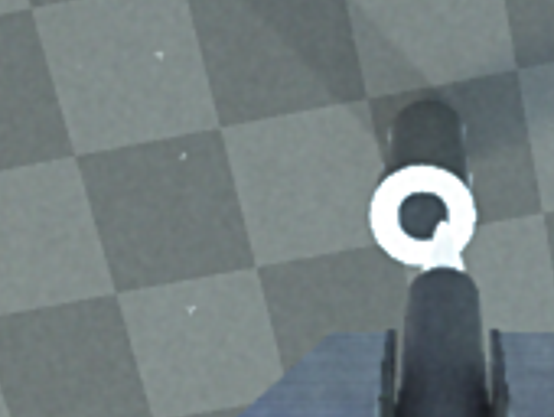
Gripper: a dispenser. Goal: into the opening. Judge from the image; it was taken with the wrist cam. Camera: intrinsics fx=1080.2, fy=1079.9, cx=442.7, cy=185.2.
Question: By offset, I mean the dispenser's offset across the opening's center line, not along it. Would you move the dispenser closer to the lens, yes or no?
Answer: Yes

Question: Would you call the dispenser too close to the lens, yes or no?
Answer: No

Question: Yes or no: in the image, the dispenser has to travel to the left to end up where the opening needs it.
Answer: Yes

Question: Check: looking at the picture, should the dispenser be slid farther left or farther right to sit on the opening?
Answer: Farther left
